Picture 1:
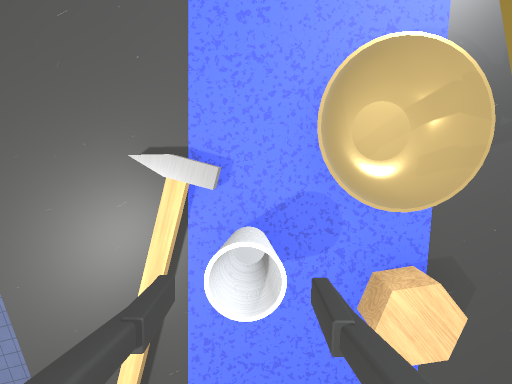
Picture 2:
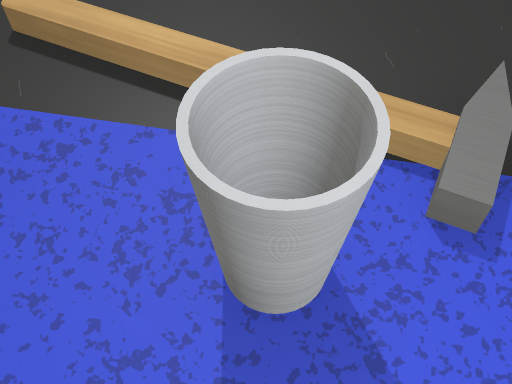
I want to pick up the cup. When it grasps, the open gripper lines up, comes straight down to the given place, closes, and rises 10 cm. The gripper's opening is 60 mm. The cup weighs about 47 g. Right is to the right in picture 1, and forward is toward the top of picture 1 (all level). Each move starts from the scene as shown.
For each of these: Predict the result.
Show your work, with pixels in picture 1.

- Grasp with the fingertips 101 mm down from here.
Open fingertips: [211, 232] and [286, 233]
Their height above the table: 65 mm
Way in: clear.
The fingers overlap it by 24 mm from their tips.
They only catch its edge, so the first finger pushes it aside.
Answer: A finger catches its edge, and pushes it aside.

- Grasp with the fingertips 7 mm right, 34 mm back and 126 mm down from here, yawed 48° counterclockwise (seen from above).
Open fingertips: [235, 286] and [280, 239]
Their height above the table: 40 mm
Way in: a finger hits the cup at [231, 317].
Answer: A finger hits the cup on the way in.
